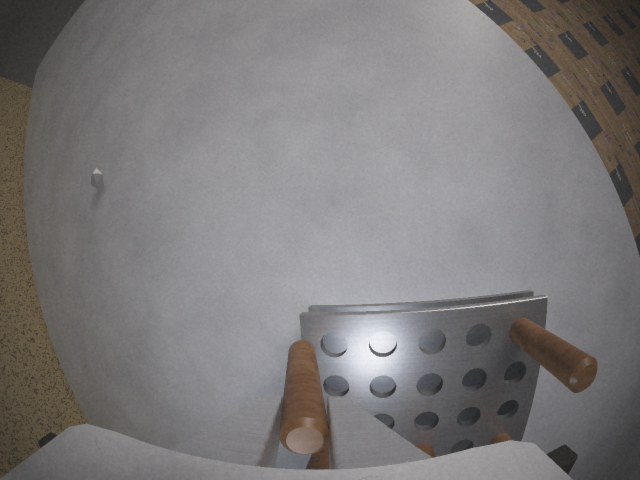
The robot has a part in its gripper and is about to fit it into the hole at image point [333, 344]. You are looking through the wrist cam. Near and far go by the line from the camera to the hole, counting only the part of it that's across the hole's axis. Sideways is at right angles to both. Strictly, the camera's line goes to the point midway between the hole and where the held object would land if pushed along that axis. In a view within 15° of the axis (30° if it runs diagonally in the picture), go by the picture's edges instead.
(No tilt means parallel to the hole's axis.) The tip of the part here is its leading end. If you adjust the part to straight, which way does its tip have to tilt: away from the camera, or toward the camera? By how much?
Toward the camera, 12 degrees
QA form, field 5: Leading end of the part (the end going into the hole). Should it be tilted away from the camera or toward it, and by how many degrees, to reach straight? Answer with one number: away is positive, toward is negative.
-12°
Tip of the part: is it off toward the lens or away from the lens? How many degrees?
Away from the lens, 12°
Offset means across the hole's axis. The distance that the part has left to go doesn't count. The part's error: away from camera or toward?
Away from the camera.
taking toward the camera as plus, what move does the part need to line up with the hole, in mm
+13 mm
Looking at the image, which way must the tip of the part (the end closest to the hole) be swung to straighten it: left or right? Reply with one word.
right
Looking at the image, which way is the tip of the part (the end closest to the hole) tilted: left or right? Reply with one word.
left
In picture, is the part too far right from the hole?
No
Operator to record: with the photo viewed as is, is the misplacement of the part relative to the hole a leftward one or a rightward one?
Leftward
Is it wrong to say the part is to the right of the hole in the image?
Yes
